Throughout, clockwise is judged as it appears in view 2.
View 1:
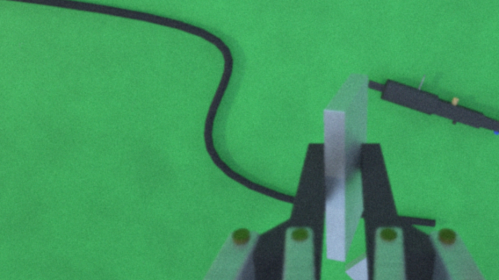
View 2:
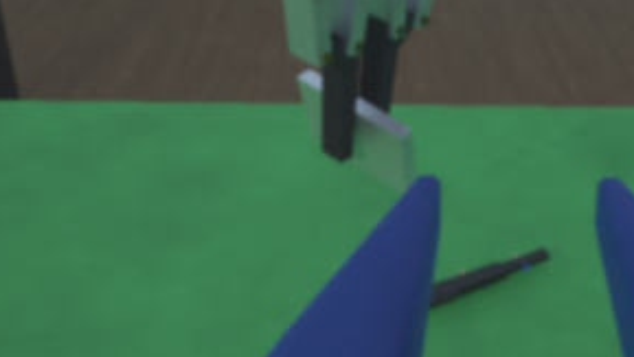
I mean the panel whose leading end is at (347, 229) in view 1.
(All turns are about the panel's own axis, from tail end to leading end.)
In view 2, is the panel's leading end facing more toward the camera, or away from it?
Toward
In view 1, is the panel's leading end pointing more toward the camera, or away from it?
Away
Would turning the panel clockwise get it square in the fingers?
Yes
